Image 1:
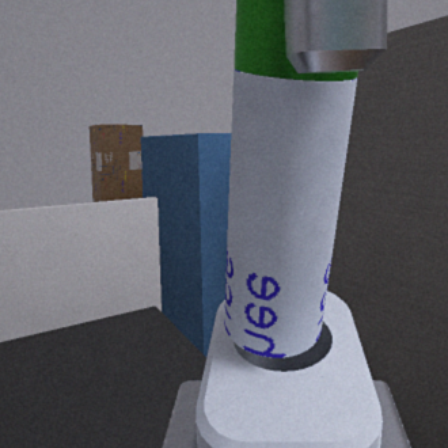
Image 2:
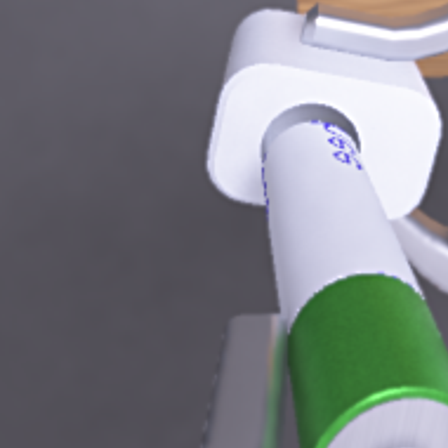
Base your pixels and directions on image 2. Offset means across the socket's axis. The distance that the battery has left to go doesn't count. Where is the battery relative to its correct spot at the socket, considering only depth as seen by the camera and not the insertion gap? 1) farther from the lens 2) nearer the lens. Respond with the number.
1

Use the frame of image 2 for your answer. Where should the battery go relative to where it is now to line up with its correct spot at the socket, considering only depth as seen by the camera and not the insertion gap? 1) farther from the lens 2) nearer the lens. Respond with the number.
2

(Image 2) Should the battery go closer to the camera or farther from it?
Closer

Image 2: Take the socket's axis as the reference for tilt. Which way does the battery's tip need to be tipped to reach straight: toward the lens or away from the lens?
Toward the lens, by 2.6°.

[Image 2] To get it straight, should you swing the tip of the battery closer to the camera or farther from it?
closer

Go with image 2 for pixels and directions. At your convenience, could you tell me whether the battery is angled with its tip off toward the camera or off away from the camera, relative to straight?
Away

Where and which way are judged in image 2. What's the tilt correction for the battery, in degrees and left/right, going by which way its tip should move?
6.0° right

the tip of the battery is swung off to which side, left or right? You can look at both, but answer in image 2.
left
